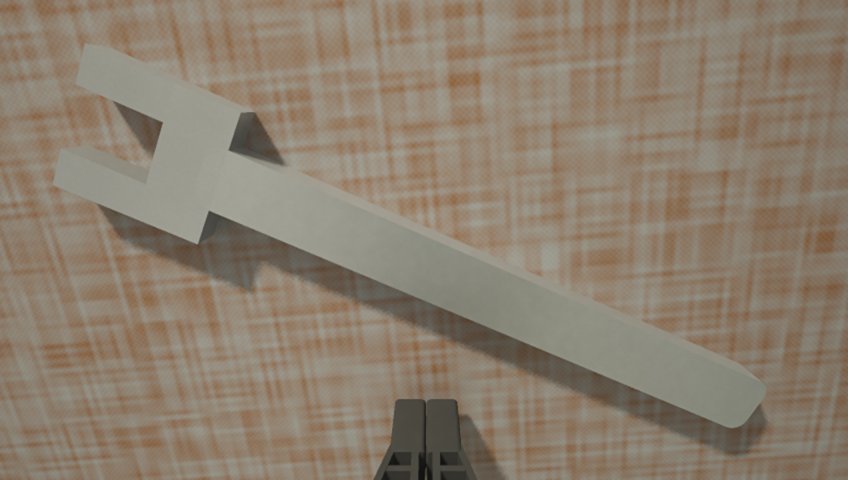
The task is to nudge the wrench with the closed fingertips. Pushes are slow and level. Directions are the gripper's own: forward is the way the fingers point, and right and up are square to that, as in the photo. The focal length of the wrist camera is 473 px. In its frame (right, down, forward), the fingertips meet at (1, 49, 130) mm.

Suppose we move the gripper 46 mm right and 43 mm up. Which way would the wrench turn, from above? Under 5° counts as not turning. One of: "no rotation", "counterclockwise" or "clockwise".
counterclockwise

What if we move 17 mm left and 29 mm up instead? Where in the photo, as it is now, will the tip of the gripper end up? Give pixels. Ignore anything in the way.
(360, 321)

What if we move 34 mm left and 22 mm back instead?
(280, 478)
